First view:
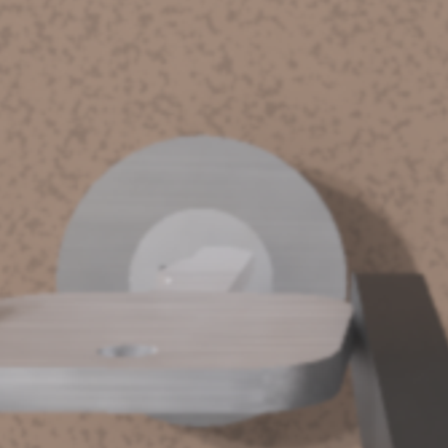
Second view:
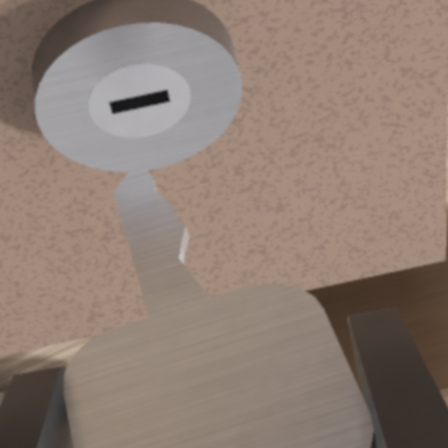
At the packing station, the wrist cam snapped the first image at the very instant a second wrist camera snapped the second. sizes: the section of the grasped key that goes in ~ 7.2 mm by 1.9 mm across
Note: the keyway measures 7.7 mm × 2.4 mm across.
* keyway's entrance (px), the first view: [200, 280]
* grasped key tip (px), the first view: [216, 257]
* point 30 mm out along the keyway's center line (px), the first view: [187, 269]
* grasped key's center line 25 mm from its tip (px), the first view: [176, 308]
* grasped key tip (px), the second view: [139, 174]
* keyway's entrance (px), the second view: [139, 101]
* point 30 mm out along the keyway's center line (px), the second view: [174, 290]
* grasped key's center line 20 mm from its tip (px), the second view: [172, 279]
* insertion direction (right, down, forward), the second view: [-0.15, -0.73, 0.66]
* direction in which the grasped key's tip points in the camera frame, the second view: [-0.21, -0.57, 0.79]
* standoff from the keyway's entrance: 10.5 mm
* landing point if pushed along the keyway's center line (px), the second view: [128, 113]
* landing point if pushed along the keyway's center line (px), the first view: [220, 261]

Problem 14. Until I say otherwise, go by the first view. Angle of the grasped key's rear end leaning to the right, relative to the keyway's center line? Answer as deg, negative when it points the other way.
-5

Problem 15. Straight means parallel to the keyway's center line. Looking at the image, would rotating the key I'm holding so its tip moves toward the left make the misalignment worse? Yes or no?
No

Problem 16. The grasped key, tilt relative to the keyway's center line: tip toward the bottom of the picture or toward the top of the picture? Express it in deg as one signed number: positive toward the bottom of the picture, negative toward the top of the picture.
-11

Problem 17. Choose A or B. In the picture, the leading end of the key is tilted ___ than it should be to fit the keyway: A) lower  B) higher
B

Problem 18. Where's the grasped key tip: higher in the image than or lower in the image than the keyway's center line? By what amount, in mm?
1.7 mm higher

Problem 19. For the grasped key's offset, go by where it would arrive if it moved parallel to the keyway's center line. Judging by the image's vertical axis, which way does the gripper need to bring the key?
Down

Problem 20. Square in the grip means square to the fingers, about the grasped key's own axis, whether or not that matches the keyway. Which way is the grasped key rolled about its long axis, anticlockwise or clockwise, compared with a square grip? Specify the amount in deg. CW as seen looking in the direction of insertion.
1° anticlockwise

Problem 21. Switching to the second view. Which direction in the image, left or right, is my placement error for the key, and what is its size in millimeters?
Left, 1.6 mm
